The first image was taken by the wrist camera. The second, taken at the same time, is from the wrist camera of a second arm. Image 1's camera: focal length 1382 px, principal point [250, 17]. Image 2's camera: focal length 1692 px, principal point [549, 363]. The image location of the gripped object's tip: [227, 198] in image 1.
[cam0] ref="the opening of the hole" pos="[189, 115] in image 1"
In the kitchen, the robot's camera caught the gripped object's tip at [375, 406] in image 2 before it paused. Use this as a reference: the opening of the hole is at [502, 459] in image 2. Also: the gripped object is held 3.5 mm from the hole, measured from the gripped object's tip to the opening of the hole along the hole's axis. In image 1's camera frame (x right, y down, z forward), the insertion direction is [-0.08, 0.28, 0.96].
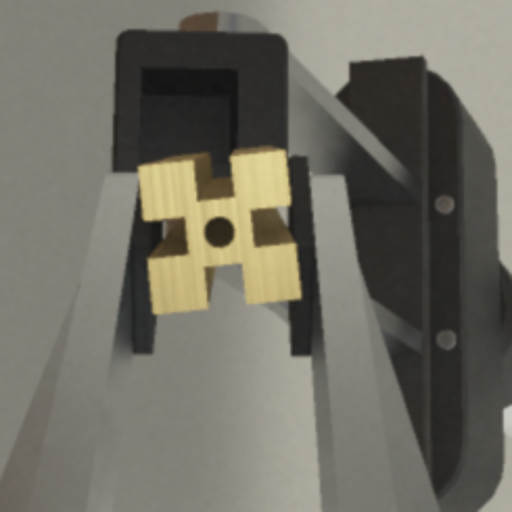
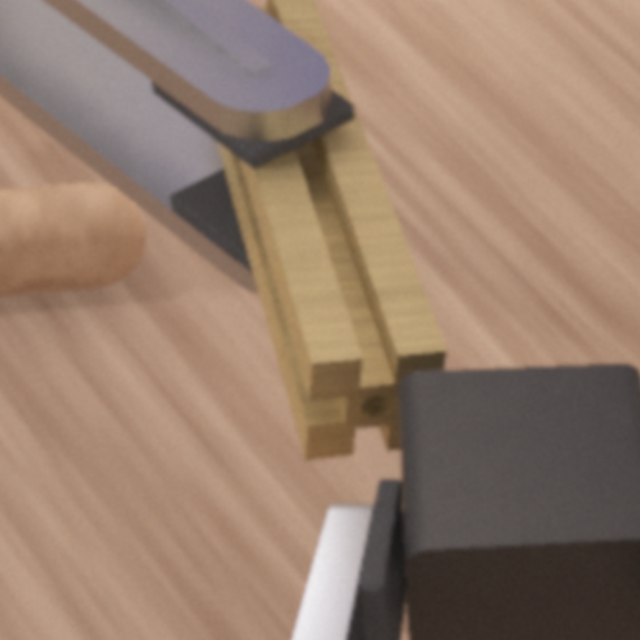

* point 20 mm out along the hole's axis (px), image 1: [194, 86]
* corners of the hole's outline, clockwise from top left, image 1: [141, 67], [238, 69], [237, 164], [138, 162]
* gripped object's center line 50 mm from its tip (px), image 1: [223, 216]
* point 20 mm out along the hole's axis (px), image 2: [490, 330]
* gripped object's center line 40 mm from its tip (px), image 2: [304, 189]
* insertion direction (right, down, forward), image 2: [0.09, 0.74, -0.66]
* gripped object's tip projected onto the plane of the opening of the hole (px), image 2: [376, 430]
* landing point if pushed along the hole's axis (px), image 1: [225, 201]
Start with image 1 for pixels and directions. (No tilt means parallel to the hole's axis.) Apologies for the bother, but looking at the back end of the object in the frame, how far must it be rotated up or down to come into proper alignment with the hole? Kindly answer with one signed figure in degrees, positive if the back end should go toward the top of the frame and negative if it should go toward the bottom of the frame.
+12°
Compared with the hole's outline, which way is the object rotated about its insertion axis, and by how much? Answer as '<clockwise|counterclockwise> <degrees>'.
counterclockwise 7
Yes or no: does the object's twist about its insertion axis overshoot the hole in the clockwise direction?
No
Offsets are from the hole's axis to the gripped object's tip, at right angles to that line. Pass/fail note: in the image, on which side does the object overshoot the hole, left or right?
Right
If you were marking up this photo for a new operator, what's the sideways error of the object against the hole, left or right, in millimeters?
Right, 6 mm
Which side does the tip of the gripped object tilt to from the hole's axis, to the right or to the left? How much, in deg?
right, 4 deg
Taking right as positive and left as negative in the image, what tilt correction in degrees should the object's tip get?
-4°
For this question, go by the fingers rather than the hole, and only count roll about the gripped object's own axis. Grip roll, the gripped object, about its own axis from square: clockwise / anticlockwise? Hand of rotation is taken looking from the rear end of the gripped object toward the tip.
anticlockwise
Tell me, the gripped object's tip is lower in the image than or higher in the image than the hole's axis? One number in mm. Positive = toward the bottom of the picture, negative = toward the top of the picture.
14
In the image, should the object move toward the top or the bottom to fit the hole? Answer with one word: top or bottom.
top
